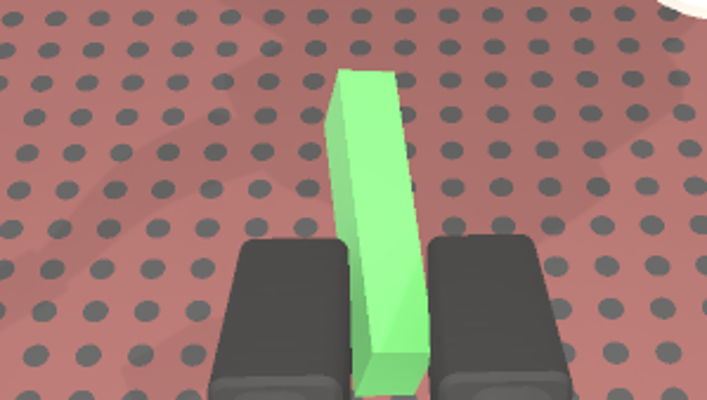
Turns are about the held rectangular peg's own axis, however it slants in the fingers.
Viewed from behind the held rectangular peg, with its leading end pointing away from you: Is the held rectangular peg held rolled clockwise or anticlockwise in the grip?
clockwise
